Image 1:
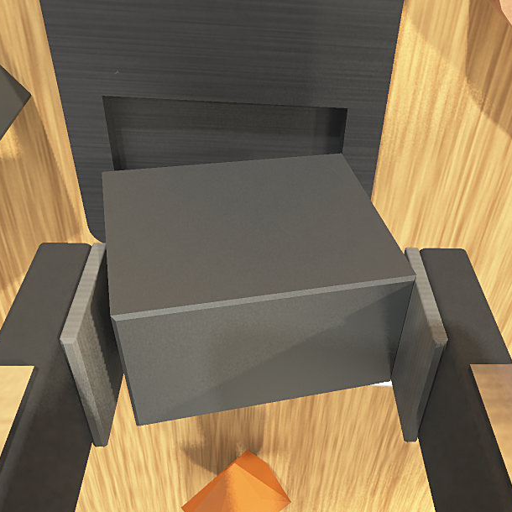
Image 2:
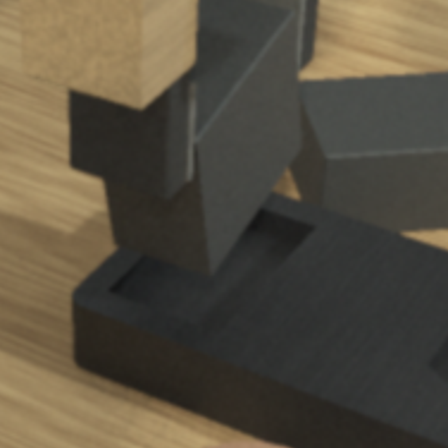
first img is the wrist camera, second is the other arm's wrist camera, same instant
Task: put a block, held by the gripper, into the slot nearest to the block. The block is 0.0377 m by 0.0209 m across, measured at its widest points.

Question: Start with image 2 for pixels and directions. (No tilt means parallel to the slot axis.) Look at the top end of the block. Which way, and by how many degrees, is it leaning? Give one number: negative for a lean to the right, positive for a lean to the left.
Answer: +6.7°
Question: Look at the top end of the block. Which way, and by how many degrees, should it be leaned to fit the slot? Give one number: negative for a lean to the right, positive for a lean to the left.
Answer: -6.7°
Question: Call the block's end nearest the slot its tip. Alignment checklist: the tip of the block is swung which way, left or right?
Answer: right
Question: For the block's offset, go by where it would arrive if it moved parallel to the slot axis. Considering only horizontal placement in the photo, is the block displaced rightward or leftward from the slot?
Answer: It's displaced leftward.
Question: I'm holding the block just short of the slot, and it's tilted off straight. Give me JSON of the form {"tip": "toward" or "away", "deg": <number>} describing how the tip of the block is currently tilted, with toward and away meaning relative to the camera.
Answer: {"tip": "away", "deg": 10.3}
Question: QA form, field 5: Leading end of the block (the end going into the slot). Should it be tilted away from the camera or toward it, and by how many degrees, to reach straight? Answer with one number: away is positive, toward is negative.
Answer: -10.3°
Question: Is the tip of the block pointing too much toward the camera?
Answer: No
